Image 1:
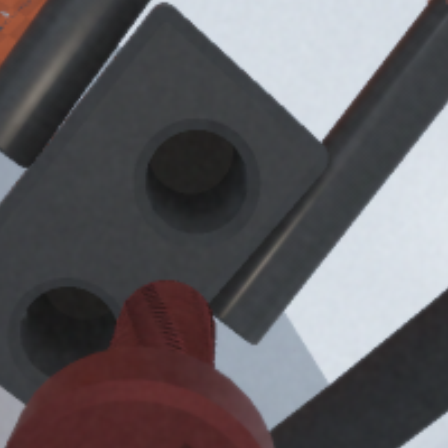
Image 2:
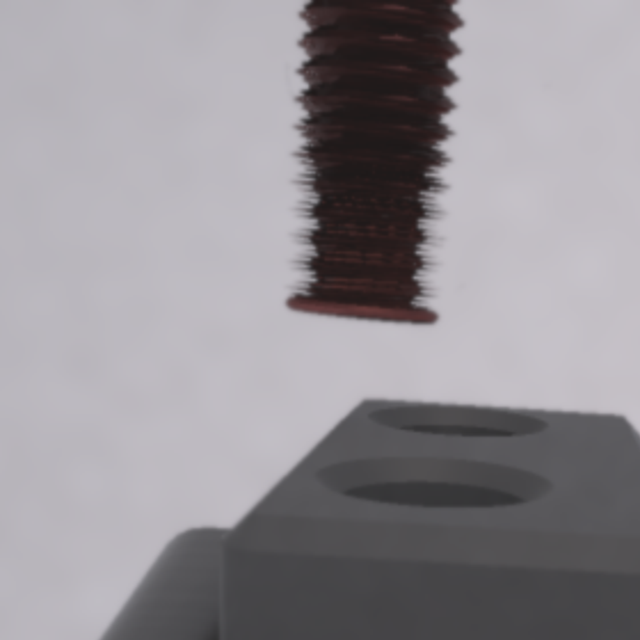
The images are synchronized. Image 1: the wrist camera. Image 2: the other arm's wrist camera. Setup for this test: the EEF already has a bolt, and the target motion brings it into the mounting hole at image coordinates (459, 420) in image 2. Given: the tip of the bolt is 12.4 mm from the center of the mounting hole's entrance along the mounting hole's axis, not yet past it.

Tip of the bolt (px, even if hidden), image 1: (167, 325)
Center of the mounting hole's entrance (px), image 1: (68, 338)
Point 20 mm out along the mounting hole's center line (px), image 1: (59, 373)
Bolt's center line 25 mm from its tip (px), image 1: (159, 372)
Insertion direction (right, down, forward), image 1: [-0.05, -0.38, 0.92]
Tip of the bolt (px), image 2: (362, 316)
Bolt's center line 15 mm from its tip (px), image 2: (372, 162)
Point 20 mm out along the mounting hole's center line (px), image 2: (467, 244)
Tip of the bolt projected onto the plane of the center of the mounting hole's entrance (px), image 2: (359, 437)
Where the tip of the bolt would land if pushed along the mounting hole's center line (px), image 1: (166, 306)
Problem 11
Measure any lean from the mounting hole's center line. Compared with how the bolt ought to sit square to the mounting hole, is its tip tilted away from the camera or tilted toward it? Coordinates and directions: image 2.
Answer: Toward it
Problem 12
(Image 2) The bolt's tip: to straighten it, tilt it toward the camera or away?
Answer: Away, by 1.8°.
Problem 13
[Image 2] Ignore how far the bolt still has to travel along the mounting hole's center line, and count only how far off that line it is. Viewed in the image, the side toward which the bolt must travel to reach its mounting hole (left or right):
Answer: Right
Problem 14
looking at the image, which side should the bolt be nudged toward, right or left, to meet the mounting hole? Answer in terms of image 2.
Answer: right
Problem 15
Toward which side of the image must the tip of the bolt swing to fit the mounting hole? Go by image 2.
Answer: Right
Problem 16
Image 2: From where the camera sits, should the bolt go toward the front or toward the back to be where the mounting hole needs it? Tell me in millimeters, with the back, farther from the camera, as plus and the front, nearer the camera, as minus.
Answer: +14.3 mm
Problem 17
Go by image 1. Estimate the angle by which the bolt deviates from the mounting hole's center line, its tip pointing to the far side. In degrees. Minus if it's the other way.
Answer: -0.5
